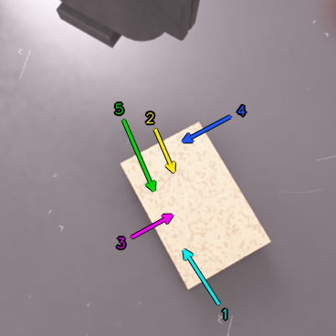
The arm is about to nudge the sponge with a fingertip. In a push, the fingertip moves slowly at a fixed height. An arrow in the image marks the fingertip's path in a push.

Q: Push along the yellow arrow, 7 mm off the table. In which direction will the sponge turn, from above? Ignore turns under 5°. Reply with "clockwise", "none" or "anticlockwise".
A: none
